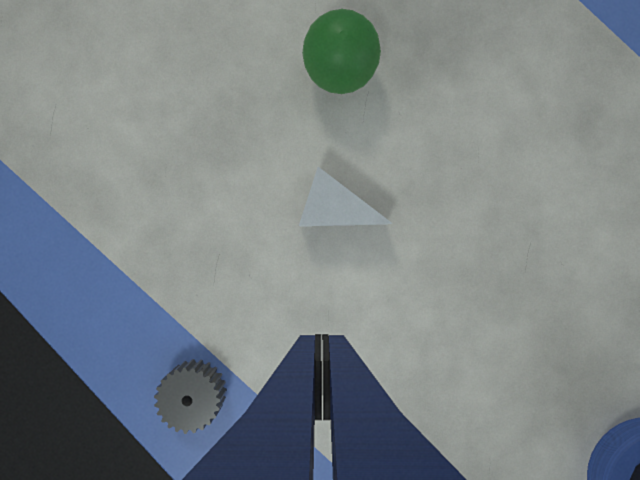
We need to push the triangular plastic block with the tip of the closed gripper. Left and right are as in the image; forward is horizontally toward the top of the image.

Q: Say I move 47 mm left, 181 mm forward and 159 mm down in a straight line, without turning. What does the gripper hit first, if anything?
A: Nothing
